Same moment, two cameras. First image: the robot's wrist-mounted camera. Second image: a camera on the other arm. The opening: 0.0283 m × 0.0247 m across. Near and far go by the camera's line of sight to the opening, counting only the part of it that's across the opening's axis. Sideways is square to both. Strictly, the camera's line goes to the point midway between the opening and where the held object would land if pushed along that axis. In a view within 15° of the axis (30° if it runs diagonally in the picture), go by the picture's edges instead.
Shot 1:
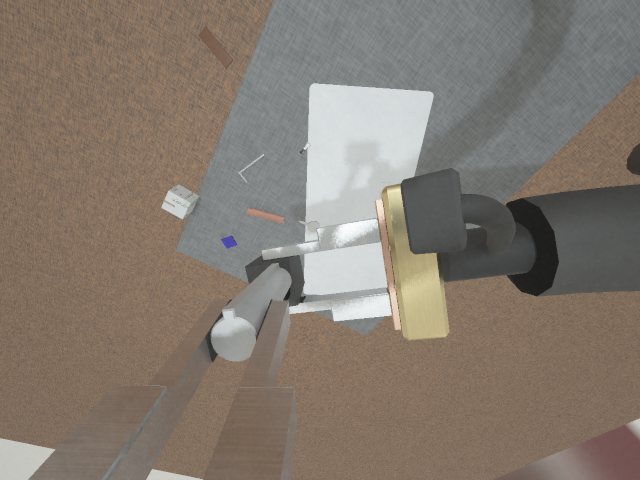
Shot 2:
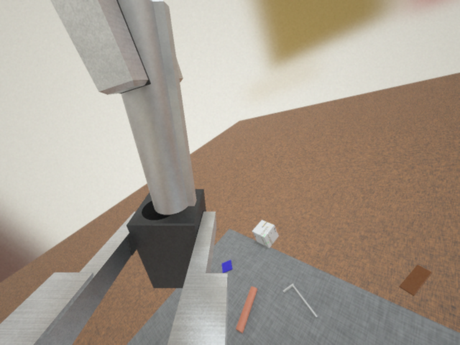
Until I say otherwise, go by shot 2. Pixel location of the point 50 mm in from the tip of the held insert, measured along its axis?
(155, 126)

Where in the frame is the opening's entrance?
(160, 207)

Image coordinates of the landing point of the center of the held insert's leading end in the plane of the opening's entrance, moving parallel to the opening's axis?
(175, 212)

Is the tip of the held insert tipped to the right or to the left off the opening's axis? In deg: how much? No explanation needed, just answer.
0 degrees

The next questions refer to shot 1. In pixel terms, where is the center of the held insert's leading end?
(278, 280)

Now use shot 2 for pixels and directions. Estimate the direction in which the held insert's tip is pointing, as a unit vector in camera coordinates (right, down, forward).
[0.02, 0.87, 0.49]

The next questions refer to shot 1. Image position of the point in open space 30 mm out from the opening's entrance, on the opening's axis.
(269, 303)

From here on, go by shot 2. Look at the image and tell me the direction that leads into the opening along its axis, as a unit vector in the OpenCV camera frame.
[0.01, 0.86, 0.51]

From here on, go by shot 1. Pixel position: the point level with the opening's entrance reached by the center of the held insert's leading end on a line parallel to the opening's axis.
(280, 277)

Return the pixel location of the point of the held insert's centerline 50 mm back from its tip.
(262, 302)

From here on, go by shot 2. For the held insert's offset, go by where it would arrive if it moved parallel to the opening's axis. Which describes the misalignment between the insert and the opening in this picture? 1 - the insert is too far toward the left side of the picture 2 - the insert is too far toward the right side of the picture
2

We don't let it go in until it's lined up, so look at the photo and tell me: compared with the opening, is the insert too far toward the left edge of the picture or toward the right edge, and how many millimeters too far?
Toward the right edge, 8 mm

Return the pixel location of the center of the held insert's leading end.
(173, 203)

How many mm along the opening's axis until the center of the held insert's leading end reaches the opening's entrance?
8 mm

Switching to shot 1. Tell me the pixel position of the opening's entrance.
(276, 291)

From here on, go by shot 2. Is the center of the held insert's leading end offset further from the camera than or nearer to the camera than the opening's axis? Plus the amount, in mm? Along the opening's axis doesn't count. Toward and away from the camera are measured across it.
Nearer, 10 mm

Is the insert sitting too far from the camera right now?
No

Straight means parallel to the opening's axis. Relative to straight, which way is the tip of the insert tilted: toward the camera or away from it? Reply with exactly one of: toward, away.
toward

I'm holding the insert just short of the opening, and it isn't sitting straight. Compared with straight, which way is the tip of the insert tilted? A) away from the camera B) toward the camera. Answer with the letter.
B

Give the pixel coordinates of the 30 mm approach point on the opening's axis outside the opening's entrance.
(150, 170)

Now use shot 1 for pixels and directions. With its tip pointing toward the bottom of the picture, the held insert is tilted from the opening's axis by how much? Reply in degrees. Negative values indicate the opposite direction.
-1
